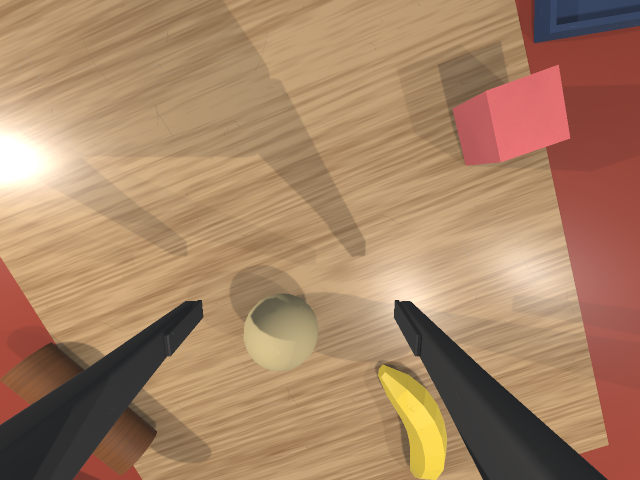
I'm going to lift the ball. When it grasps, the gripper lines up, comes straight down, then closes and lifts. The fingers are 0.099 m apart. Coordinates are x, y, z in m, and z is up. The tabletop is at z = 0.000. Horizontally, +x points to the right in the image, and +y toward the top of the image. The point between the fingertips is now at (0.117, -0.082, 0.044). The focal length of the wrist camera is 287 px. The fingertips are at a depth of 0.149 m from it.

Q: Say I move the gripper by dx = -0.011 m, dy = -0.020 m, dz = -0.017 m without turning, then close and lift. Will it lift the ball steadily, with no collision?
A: Yes.
